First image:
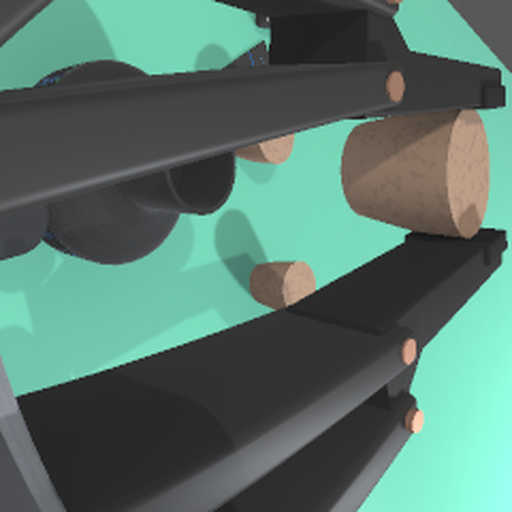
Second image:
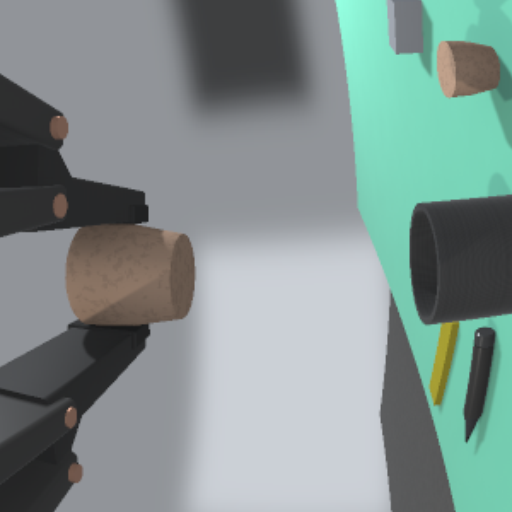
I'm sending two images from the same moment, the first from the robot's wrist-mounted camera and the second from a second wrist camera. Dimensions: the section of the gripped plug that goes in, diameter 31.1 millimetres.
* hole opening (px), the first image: (202, 163)
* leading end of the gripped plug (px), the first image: (365, 169)
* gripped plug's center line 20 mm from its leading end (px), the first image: (432, 171)
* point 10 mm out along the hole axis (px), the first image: (221, 163)
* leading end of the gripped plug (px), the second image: (183, 276)
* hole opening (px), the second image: (422, 264)
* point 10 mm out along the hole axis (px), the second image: (389, 267)
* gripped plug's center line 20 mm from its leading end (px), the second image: (122, 274)
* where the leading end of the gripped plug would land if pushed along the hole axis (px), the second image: (426, 260)
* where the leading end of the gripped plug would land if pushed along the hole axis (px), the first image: (194, 169)
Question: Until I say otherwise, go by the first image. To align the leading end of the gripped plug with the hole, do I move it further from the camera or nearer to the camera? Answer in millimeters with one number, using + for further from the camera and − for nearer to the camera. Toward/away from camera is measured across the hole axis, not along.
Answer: 4.1
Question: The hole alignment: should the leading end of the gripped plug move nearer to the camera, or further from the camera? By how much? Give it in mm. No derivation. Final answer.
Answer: 4.1 mm further
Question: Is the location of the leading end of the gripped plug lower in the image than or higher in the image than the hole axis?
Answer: lower
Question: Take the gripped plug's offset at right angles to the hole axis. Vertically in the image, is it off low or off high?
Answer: Low
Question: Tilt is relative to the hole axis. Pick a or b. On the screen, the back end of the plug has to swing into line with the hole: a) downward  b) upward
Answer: b
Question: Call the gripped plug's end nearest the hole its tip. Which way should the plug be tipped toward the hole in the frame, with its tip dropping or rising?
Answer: dropping
